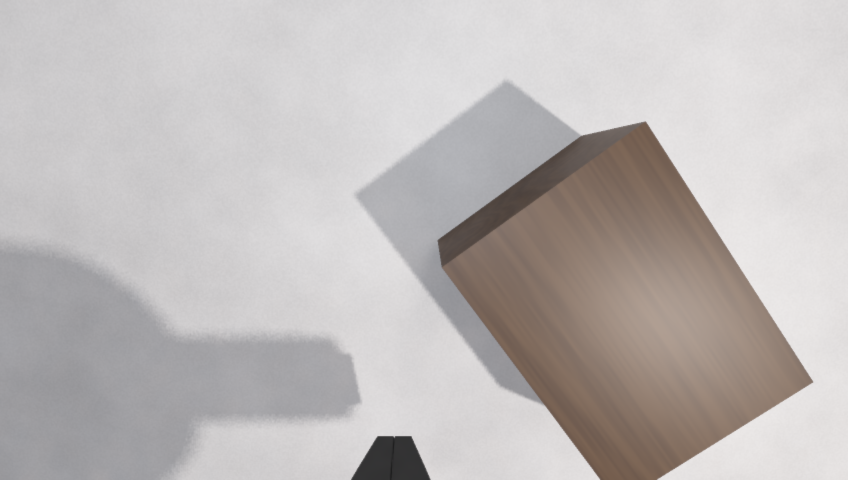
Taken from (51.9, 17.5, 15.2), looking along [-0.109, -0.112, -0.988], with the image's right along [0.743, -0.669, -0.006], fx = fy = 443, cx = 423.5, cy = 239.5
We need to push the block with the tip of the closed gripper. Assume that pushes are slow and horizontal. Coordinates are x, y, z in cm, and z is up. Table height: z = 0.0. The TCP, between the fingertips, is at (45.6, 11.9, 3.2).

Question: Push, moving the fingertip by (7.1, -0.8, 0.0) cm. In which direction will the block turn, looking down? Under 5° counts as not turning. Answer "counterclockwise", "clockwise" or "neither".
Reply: neither
